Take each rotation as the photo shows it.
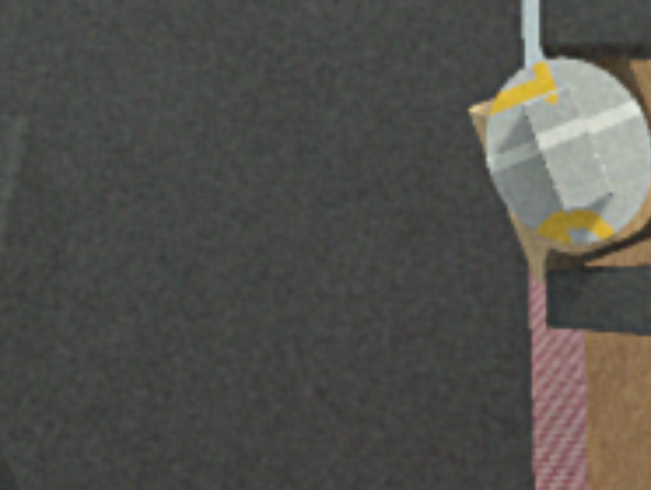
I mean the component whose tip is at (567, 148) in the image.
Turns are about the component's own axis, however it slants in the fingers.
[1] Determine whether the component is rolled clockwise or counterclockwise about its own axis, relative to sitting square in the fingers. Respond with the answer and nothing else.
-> Counterclockwise

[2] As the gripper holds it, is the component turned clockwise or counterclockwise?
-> Counterclockwise
